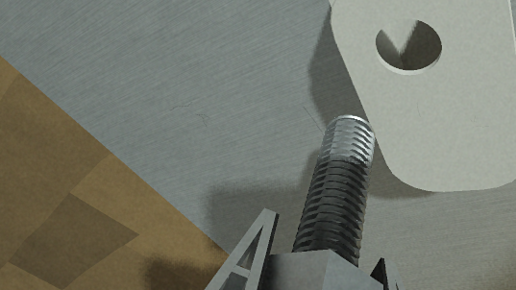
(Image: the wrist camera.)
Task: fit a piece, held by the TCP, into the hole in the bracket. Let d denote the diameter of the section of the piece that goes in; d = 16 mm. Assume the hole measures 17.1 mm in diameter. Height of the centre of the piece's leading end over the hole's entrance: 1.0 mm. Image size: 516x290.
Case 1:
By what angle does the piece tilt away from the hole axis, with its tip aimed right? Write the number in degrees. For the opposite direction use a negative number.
-3

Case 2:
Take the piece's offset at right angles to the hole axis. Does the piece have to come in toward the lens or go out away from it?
in

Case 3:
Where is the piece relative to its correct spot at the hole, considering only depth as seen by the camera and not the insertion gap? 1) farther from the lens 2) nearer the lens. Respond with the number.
1

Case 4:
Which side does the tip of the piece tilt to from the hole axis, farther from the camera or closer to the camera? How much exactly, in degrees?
farther, 6 degrees

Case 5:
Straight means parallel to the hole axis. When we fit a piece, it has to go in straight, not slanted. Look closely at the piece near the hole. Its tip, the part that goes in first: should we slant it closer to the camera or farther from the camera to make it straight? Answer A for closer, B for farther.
A

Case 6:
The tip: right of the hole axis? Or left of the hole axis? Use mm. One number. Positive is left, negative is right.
9.9

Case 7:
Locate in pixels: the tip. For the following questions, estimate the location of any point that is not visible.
(350, 134)

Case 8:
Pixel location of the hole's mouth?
(407, 48)

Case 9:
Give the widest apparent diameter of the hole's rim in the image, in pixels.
67 px

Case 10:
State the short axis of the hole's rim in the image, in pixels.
56 px

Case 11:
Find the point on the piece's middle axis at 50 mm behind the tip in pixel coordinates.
(321, 275)

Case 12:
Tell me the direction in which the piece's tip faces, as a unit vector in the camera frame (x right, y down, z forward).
[0.16, -0.58, 0.80]

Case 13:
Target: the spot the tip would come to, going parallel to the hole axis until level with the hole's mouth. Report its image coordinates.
(351, 131)

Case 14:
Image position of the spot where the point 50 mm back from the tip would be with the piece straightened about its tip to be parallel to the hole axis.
(308, 285)
